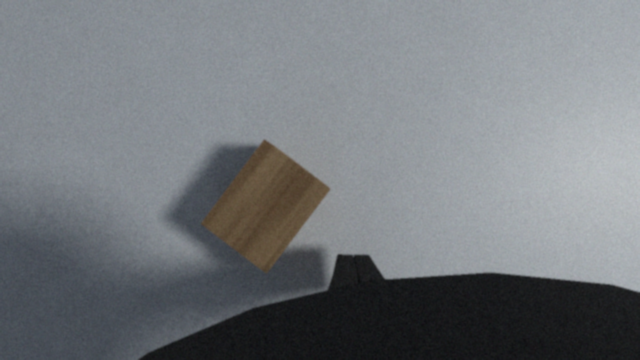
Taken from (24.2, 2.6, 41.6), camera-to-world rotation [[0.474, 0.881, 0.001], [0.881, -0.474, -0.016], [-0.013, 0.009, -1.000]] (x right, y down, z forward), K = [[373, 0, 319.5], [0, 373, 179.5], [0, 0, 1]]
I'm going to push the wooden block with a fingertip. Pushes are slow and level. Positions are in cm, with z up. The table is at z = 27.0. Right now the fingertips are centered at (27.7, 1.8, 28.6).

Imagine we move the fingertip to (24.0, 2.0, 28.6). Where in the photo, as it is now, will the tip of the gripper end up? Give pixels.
(307, 181)

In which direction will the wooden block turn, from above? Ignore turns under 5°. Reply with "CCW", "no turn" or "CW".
CCW
